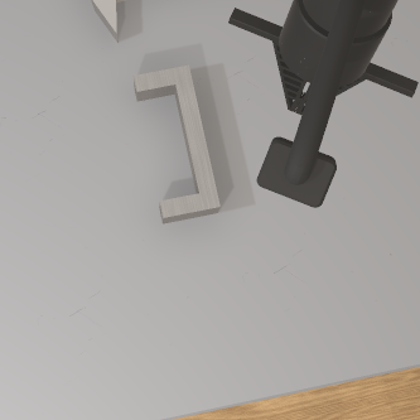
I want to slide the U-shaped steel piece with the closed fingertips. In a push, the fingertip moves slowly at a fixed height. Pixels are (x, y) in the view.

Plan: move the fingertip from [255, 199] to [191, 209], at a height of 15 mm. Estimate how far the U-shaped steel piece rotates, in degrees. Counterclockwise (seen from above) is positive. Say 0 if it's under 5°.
-18
